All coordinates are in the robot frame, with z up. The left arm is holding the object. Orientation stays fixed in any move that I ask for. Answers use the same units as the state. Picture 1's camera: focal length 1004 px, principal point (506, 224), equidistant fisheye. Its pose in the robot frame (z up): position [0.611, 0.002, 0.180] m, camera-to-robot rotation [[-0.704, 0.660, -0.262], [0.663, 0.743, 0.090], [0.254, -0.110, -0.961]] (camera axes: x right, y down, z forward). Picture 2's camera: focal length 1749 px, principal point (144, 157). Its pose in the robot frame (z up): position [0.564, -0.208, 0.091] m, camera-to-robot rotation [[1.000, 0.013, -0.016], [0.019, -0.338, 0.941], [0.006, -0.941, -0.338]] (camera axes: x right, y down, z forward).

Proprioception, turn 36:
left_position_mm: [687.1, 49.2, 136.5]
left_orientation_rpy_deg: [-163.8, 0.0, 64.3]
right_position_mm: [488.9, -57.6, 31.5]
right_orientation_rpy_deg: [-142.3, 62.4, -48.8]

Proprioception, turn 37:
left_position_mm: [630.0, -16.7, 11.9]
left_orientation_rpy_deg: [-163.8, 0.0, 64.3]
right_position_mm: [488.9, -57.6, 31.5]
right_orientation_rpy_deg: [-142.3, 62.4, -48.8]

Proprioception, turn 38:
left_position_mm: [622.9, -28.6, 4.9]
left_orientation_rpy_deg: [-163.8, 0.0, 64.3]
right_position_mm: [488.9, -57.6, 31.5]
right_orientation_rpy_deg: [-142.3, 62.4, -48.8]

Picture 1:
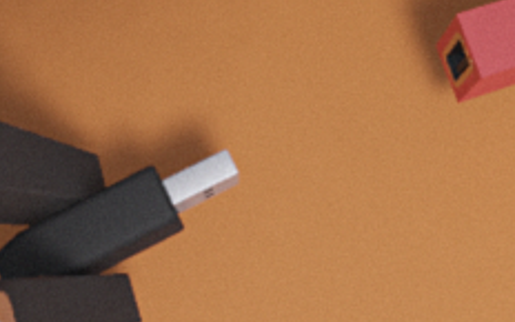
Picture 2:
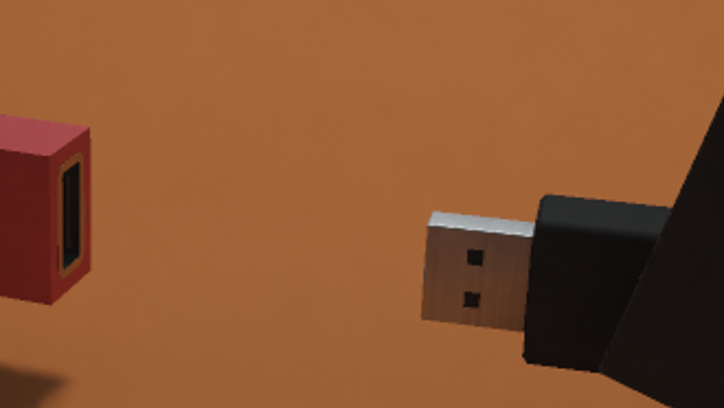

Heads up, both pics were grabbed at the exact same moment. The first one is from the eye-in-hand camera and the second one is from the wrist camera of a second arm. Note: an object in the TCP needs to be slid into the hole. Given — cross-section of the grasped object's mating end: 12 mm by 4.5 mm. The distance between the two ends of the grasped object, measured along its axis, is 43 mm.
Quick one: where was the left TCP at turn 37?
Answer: [630.0, -16.7, 11.9]
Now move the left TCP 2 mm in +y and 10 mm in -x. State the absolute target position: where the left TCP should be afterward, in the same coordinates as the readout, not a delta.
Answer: [612.9, -26.6, 4.9]
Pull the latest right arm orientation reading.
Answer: [-142.3, 62.4, -48.8]
